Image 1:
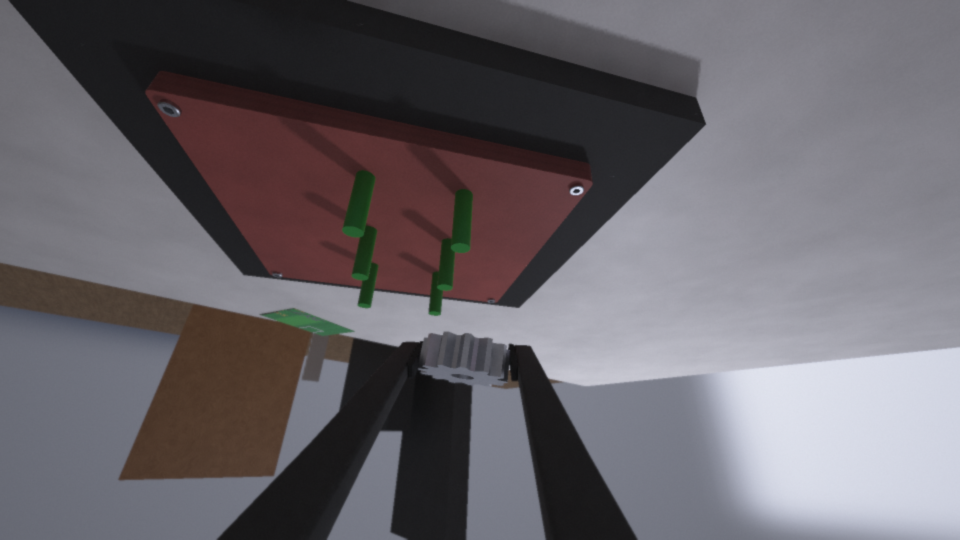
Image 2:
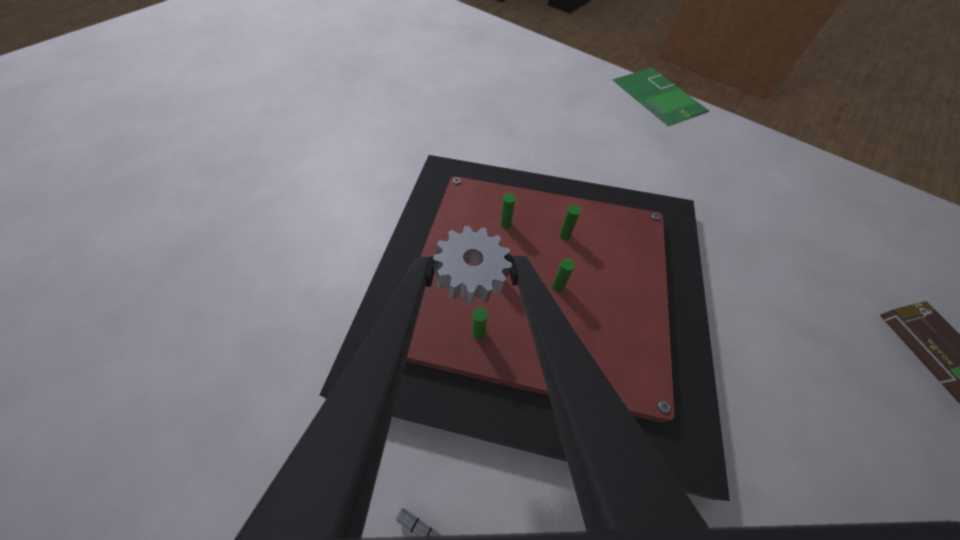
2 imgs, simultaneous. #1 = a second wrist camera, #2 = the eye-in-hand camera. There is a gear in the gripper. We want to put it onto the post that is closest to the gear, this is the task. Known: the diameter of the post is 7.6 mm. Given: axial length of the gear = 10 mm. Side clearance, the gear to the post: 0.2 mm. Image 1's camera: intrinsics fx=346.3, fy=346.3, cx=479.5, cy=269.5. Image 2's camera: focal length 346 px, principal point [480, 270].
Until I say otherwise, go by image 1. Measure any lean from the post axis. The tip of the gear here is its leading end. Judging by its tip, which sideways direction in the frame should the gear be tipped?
Left
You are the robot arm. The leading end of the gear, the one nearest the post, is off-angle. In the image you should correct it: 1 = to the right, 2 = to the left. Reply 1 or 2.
2
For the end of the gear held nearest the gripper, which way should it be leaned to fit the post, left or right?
right
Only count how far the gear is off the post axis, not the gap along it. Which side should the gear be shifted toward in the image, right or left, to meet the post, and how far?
Left, 4.4 mm
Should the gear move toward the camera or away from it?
toward
